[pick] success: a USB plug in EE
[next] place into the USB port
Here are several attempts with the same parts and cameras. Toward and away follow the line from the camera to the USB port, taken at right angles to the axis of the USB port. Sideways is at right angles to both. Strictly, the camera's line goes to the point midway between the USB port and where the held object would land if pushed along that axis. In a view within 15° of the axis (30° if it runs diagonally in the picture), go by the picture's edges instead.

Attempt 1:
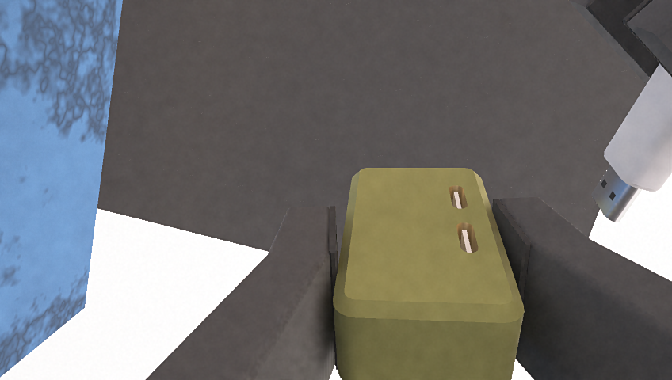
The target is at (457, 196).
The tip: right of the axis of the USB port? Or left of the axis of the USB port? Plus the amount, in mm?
right, 23.7 mm

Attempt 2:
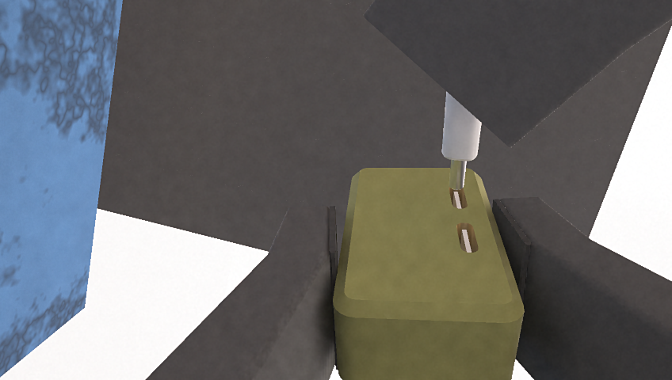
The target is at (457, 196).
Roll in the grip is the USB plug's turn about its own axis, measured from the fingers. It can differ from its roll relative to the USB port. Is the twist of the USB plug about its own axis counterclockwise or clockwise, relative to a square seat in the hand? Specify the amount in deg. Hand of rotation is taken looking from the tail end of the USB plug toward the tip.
clockwise, 7.0°
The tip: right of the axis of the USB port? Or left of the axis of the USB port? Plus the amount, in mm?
left, 0.4 mm
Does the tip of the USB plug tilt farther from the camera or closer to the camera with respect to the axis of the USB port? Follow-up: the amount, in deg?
farther, 9.5°

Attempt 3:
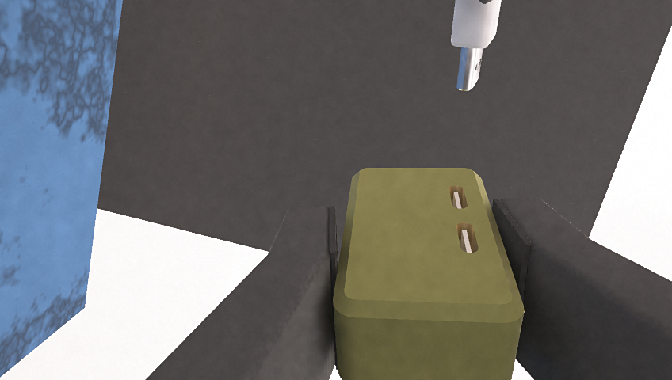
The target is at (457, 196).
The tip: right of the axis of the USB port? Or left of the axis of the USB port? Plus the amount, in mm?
right, 0.1 mm
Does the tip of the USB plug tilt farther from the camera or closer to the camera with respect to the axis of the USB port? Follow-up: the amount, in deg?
farther, 0.1°

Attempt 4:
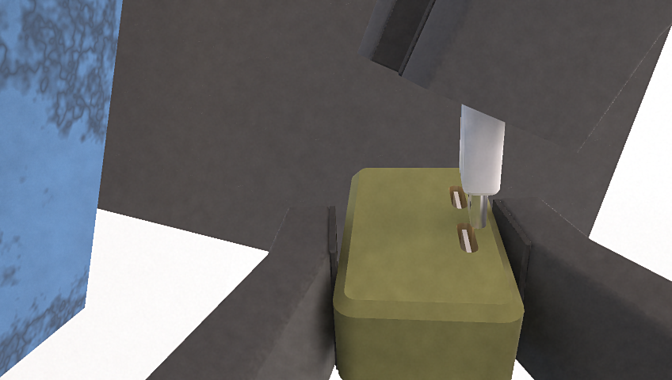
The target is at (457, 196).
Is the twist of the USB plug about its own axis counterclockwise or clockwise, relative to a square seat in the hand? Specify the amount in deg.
clockwise, 21.5°
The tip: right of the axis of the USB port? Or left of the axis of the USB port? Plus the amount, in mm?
right, 3.5 mm
